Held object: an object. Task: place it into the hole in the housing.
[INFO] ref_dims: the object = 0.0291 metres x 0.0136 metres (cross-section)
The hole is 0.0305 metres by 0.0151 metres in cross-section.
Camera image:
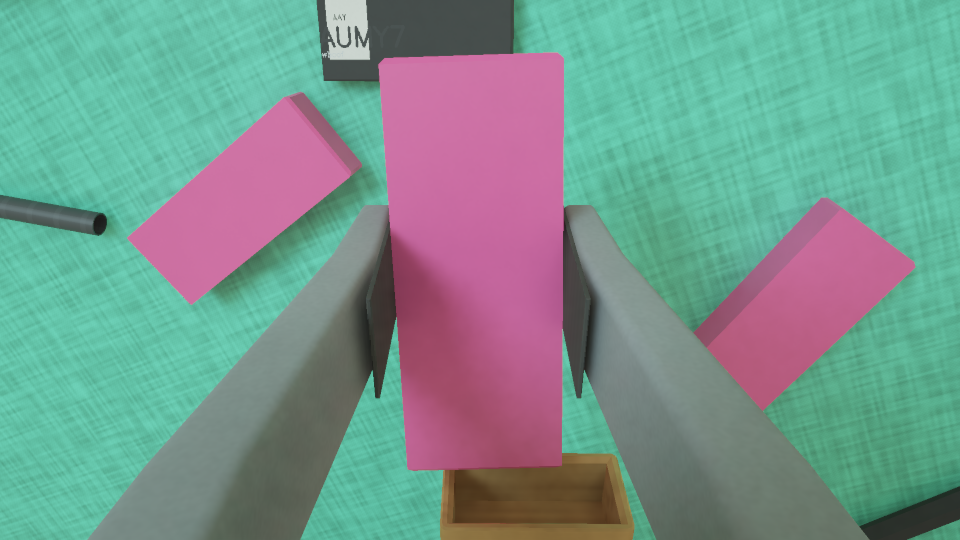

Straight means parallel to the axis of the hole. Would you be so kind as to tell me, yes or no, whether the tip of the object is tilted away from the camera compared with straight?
No

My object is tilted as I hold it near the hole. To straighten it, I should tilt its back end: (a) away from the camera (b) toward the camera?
b

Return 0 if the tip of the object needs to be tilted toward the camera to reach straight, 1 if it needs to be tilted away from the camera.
1

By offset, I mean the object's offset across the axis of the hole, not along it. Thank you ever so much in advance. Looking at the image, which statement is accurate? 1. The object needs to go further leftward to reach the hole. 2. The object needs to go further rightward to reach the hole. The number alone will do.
2

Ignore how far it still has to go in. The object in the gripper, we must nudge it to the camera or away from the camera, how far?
To the camera, 6 mm.

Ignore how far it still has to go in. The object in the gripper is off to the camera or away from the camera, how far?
Away from the camera, 6 mm.

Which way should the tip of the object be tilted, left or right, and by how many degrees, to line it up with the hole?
Left, 3.1 degrees

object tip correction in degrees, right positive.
-3.1
